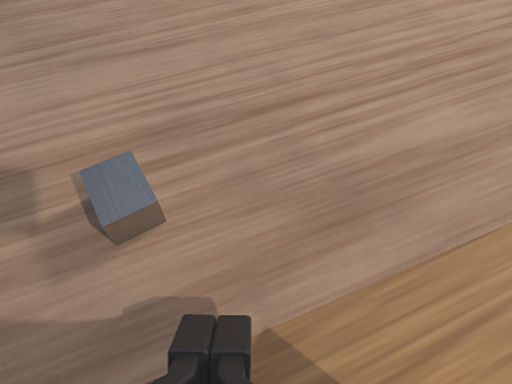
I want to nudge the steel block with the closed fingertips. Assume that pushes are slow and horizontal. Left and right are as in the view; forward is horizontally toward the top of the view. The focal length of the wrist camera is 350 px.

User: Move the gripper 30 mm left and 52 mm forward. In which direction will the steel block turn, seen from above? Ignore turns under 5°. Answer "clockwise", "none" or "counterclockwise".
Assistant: counterclockwise

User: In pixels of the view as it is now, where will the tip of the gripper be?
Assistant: (149, 204)

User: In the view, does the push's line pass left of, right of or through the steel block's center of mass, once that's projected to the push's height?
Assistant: Right of it
